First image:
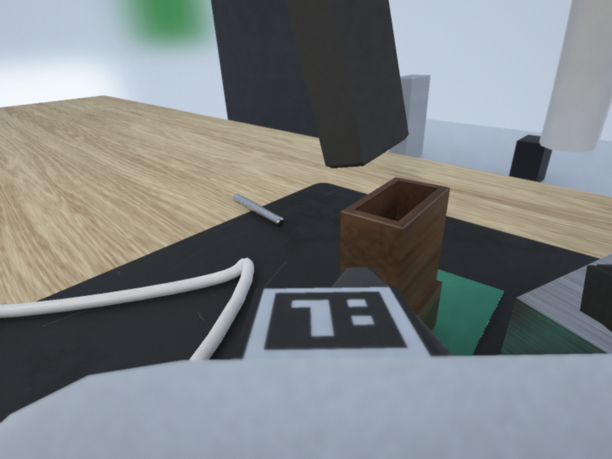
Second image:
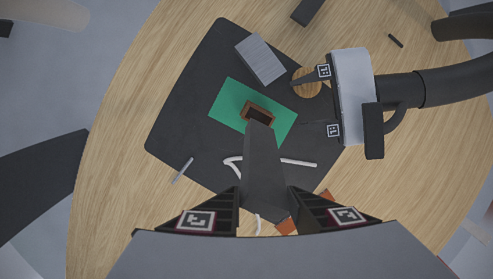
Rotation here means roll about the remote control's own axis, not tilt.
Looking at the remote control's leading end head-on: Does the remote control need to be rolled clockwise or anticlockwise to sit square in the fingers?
clockwise
